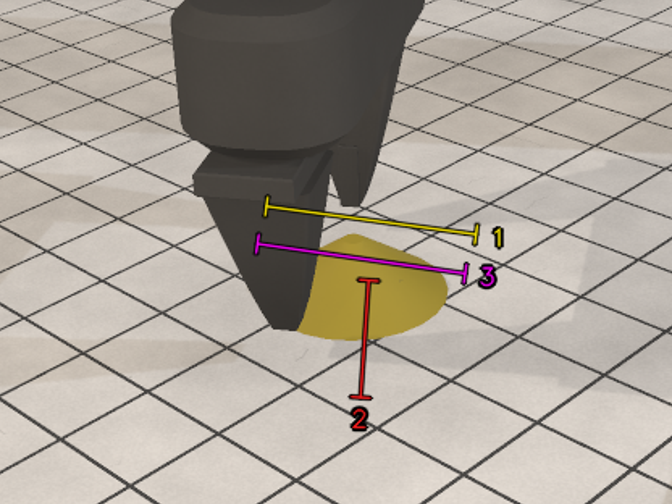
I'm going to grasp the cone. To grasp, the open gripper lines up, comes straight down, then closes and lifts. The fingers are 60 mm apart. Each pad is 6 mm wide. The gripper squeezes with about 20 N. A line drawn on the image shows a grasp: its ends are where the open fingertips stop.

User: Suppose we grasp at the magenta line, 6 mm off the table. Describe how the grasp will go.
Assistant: It slips out of the fingers as they lift.
